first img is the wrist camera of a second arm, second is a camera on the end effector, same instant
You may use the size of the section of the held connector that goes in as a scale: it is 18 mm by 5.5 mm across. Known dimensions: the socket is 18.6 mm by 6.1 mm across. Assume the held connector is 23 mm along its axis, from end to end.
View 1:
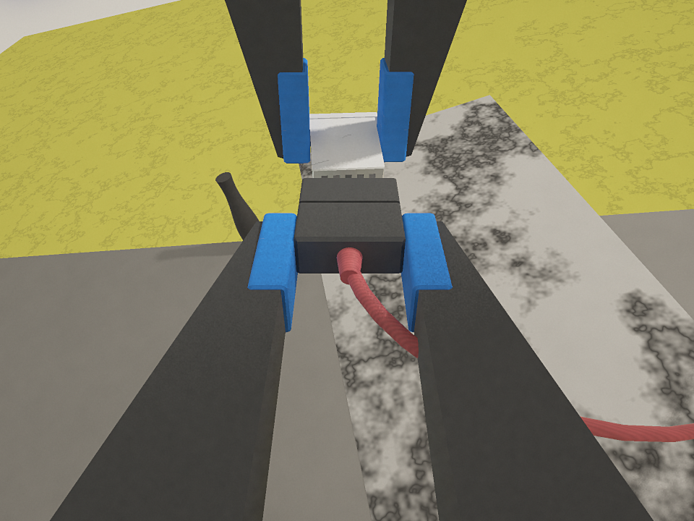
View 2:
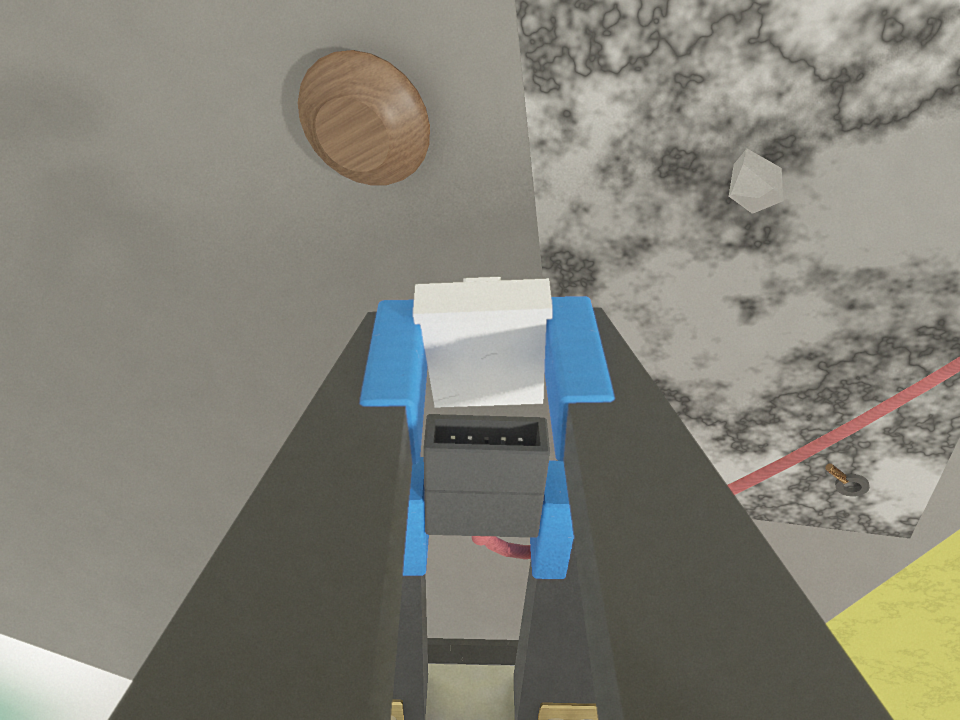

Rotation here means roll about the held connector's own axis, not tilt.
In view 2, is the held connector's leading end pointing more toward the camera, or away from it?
away

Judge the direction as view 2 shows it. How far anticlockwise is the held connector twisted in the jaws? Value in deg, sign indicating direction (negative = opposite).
0

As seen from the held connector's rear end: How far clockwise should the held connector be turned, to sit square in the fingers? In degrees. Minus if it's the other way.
0
